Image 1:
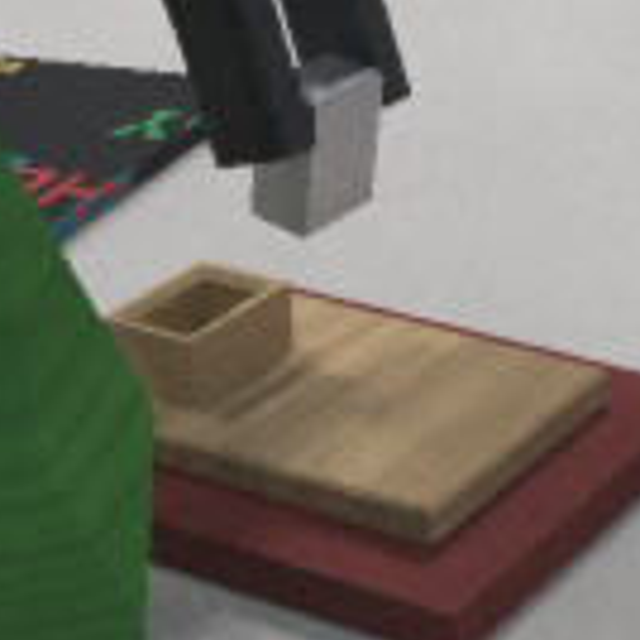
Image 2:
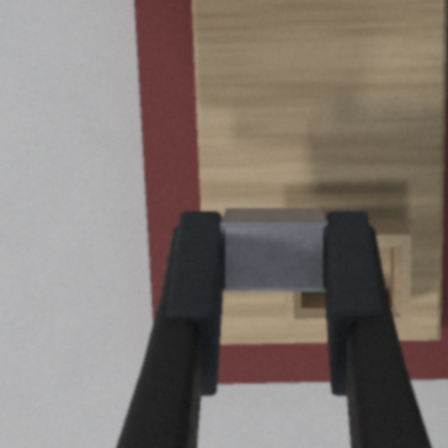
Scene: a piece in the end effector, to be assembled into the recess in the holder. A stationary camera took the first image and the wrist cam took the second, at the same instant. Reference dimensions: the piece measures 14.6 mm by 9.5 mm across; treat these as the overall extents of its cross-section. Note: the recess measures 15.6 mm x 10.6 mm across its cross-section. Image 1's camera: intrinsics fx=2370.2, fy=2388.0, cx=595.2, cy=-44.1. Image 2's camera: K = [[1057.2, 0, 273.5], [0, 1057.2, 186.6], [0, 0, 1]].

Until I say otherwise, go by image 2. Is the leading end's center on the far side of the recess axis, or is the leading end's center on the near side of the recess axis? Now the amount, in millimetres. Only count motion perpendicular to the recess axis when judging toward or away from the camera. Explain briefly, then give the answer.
Image 2: leading end at (273, 238), recess at (347, 281)
Image 1: leading end at (311, 210), recess at (195, 299)
Let g be the gap along the axis, d the offset away from image 2's camera, and s the offset to the right in image 2
s ≈ -11.2 mm
In image 2 it looks -8.6 mm out along the axis: 0.36 g + 0.93 d + 0.08 s = -8.6
In image 1 it looks 10.1 mm out along the axis: 0.91 g + 0.25 d - 0.33 s = 10.1
Solving: g = 10.4 mm, d = -12.3 mm
Final answer: 12.3 mm to the near side
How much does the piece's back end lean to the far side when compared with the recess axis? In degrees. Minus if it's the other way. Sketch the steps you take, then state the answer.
If it were straight, the piece would be seen about 18° from end-on
It's seen about 8° from end-on
Its back end leans 18 - 8 = 10° to the near side, so its leading end points to the far side
Final answer: -10
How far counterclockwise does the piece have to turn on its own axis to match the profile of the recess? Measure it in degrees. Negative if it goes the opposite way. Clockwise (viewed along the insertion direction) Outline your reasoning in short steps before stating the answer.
Across its leading end, its midline runs from (230, 238) to (315, 238)
Matched to the recess, that would run from (230, 239) to (315, 237)
So it's rolled about 1° clockwise
Final answer: +1
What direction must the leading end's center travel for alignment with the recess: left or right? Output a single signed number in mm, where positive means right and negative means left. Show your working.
Leading end at (273, 238), recess at (347, 281)
Gap along the axis ≈ 10.4 mm
Pushed straight in, it lands at (273, 218)
Its miss has a component of 67.6 px left
Scale that way ≈ 6.04 px/mm
Offset = 67.6 / 6.04 = 11.2 mm
Final answer: +11.2
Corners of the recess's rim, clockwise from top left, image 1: (126, 314), (202, 270), (262, 284), (187, 330)
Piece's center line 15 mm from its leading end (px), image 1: (319, 111)
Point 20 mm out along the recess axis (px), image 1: (183, 161)
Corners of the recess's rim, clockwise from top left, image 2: (300, 252), (395, 250), (394, 309), (301, 311)
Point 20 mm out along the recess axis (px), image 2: (356, 328)
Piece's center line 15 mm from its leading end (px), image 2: (273, 252)
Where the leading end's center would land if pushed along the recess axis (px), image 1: (316, 281)
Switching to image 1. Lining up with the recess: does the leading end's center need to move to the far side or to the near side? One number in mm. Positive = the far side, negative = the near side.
-1.9
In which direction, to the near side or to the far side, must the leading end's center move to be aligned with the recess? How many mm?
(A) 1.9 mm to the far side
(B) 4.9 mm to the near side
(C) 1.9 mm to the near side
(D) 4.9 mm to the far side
C
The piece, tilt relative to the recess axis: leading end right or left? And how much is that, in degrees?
8° left
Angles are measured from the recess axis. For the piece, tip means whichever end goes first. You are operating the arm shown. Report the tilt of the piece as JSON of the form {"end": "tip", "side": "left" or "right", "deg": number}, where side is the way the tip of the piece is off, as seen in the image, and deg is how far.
{"end": "tip", "side": "left", "deg": 8}
